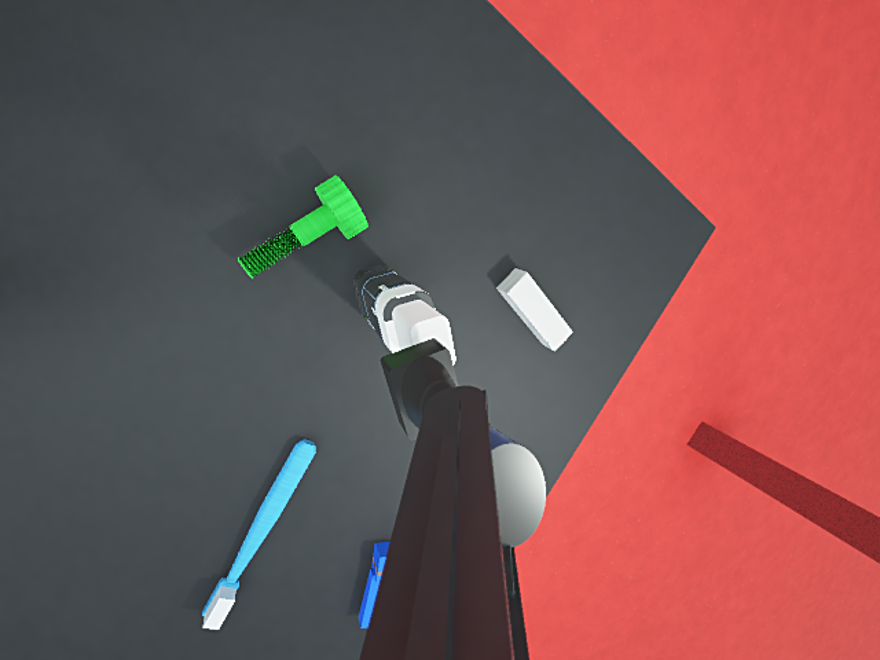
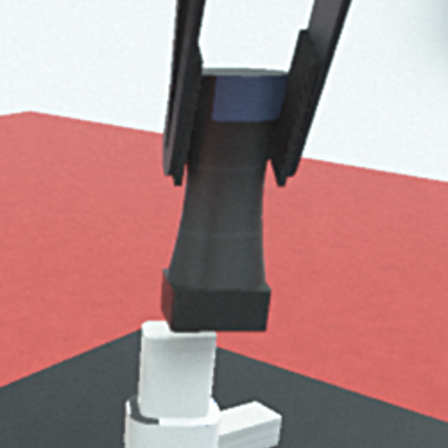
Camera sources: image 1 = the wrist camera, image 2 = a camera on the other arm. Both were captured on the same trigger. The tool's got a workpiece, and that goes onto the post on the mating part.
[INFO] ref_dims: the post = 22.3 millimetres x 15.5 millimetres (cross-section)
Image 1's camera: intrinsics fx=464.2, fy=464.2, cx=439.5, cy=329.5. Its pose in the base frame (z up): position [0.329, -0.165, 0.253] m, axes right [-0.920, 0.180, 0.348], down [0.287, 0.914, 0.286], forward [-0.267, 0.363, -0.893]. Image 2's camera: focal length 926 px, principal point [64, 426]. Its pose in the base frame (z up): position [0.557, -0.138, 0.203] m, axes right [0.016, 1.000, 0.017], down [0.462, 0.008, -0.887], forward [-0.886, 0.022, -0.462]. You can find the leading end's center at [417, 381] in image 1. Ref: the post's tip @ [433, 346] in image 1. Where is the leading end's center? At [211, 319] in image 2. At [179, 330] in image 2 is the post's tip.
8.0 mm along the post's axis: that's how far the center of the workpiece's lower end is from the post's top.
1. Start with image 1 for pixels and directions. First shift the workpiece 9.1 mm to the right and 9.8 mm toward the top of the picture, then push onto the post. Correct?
Not yet. Roll the workpiece 3° clockwise, as seen from its back end. Then make that move, and push it straight on.
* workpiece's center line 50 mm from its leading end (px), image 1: [474, 452]
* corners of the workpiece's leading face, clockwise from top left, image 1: [379, 357], [436, 336], [452, 403], [399, 425]
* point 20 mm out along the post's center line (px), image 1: [453, 364]
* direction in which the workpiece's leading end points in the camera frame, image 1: [-0.35, -0.29, 0.89]
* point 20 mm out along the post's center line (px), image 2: [184, 269]
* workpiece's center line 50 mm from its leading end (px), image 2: [228, 148]
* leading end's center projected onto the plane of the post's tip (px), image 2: [209, 344]
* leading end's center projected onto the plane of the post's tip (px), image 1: [411, 373]
